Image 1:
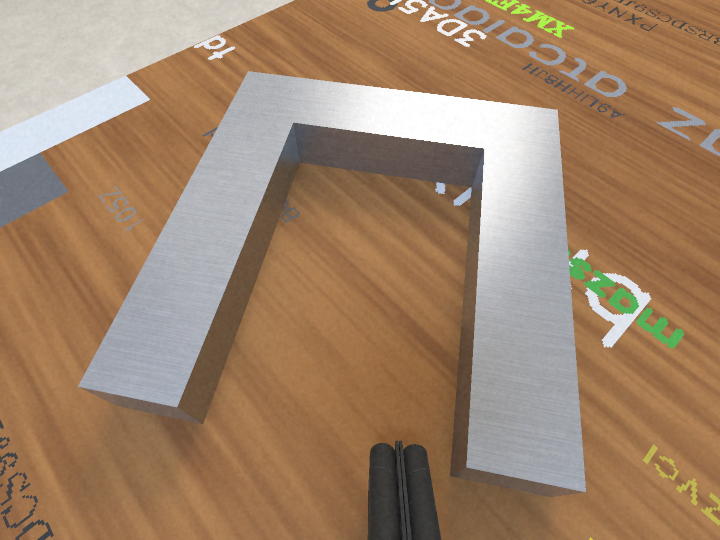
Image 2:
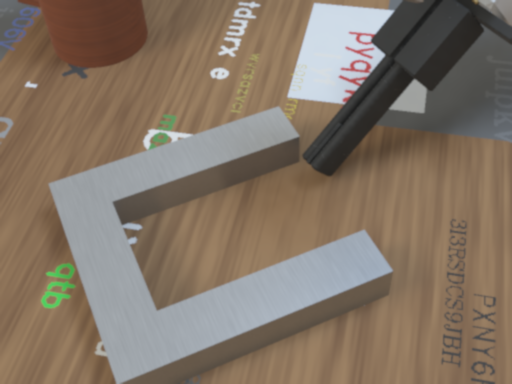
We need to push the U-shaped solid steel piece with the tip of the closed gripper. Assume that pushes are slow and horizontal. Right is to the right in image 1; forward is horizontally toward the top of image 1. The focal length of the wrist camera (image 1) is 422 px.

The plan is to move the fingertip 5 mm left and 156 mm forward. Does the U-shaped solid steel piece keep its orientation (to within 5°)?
Yes.
